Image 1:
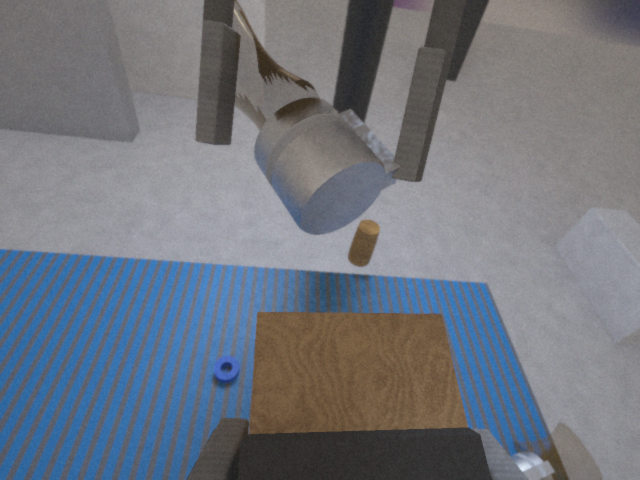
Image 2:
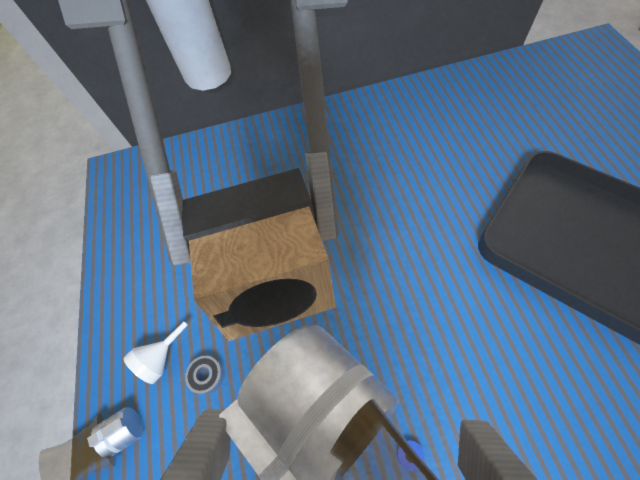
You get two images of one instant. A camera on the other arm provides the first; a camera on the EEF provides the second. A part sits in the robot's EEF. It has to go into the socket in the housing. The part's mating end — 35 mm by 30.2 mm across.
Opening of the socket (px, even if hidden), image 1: (339,336)
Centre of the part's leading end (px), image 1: (344,201)
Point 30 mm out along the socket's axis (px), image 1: (333,248)
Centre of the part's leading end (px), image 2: (281,366)
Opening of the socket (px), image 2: (273,304)
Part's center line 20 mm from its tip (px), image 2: (334,423)
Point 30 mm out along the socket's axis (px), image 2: (292,383)
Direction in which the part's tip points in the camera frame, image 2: [-0.70, -0.54, 0.47]
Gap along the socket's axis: 32 mm
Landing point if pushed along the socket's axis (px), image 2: (260,272)
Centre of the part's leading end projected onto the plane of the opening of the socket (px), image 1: (354,304)
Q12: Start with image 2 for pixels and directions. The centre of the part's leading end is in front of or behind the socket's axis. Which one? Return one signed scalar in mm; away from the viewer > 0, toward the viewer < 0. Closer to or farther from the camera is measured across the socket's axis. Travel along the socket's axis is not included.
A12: -23
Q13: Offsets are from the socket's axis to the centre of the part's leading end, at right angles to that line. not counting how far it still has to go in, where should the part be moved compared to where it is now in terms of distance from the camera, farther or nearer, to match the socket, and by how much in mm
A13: farther, 23 mm
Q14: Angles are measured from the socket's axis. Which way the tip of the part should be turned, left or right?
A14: It should be turned to the right.
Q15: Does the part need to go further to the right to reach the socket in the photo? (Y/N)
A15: Y
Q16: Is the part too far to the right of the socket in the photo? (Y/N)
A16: N
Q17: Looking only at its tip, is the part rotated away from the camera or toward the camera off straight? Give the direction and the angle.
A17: Away from the camera, 2°
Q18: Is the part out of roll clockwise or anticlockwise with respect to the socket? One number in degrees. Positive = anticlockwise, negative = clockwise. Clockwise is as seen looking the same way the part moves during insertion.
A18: -8
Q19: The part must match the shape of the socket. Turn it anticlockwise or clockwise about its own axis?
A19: Anticlockwise
